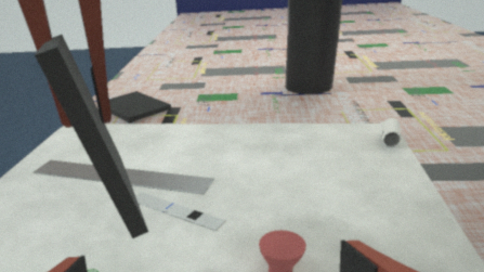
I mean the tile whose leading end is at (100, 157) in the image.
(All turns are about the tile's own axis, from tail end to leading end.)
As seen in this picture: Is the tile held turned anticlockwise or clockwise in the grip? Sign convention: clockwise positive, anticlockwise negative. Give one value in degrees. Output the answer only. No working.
-15
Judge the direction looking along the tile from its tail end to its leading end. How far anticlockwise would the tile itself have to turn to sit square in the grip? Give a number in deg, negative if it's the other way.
15
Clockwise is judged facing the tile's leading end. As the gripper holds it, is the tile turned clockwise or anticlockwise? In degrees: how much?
15° anticlockwise
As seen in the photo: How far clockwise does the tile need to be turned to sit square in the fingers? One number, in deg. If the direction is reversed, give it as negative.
15
